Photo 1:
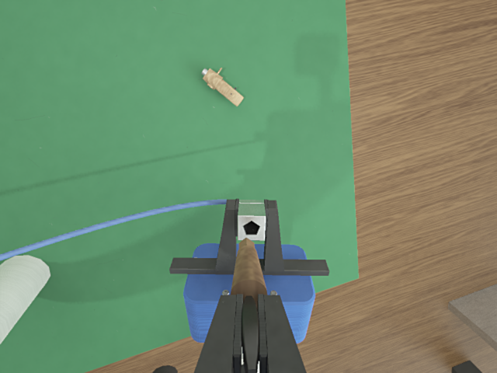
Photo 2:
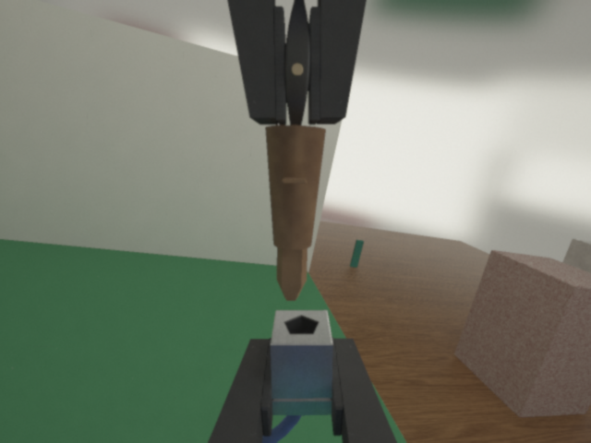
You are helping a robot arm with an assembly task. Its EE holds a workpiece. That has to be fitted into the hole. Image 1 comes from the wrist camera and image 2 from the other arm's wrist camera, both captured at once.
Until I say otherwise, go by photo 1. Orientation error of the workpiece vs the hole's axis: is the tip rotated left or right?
Left

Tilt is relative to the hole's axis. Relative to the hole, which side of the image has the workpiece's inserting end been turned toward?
Left

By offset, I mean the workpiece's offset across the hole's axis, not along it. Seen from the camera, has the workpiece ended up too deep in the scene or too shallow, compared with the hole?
Too deep

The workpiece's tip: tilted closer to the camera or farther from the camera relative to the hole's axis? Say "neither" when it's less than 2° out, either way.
Farther

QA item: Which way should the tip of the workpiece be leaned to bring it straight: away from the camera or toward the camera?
The tip should be leaned 2° toward the camera.

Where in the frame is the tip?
x=246, y=240

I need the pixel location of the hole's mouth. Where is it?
x=251, y=228

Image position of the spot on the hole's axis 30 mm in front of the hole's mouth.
x=251, y=260

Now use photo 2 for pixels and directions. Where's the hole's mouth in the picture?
x=301, y=325

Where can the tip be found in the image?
x=291, y=298

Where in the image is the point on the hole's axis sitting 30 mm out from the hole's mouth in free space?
x=301, y=227

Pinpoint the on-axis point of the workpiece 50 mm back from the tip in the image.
x=296, y=113

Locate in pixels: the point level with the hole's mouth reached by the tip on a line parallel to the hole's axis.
x=291, y=328

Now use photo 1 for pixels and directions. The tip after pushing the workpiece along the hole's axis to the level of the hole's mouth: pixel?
x=246, y=231

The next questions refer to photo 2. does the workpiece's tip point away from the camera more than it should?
no

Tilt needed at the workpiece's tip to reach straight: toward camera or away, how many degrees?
Away, 2°
